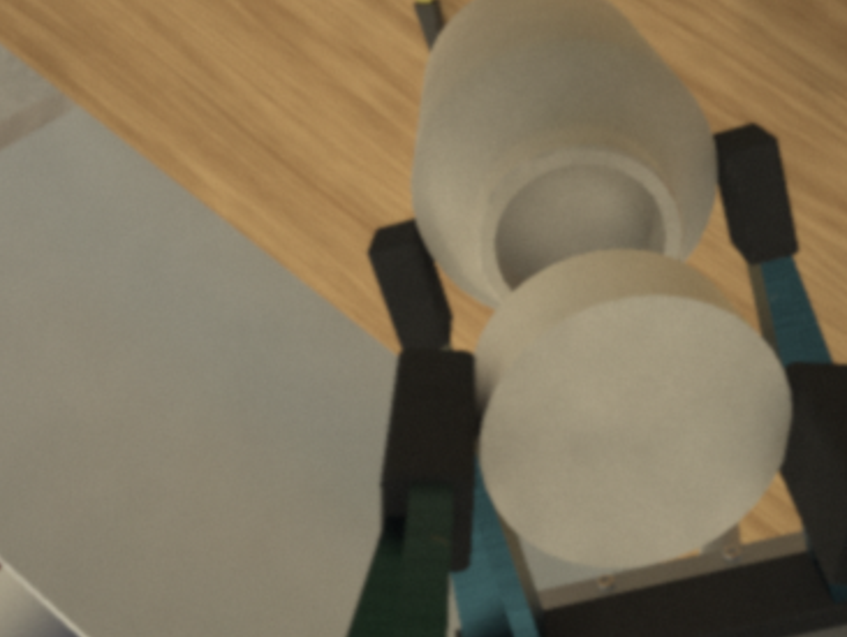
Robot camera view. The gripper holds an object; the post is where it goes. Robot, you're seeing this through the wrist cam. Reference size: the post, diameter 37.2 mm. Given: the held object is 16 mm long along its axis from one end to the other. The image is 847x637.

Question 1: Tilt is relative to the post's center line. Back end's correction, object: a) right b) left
b

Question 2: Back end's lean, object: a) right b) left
a

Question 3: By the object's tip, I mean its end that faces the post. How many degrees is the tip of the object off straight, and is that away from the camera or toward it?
3°, away from the camera

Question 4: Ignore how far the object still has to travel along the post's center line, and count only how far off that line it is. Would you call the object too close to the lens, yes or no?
No
